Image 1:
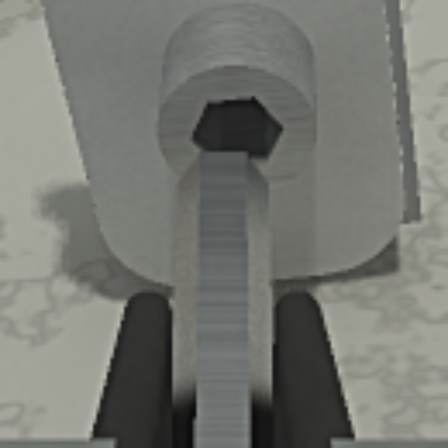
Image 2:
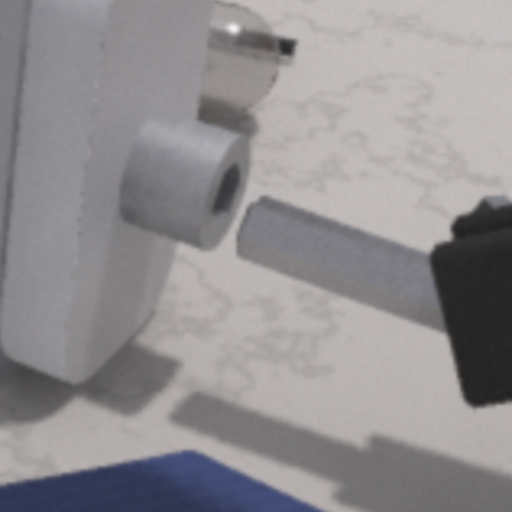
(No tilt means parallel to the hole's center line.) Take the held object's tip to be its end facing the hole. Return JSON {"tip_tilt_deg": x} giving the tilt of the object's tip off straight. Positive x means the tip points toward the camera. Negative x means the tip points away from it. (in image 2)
{"tip_tilt_deg": 2}

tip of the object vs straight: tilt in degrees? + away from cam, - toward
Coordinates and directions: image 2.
-2°

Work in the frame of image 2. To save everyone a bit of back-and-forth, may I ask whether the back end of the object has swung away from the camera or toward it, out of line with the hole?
Away

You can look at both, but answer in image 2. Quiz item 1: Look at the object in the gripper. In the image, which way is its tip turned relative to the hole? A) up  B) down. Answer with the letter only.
A

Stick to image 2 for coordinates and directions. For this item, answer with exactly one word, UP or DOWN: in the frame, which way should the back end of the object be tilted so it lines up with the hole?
UP

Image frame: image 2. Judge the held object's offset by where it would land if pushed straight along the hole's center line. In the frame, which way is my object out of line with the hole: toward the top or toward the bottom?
bottom
